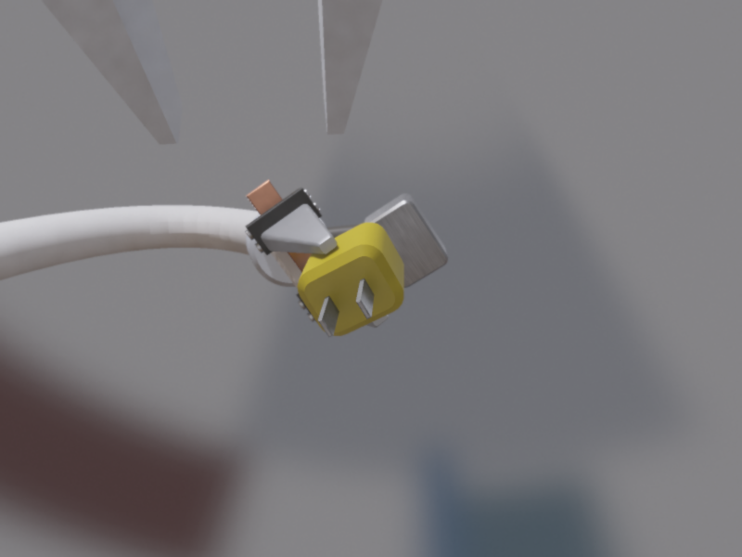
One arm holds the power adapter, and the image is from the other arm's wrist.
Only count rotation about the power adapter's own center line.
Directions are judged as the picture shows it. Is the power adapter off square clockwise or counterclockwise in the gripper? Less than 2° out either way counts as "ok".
Clockwise

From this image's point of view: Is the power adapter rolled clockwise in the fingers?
Yes
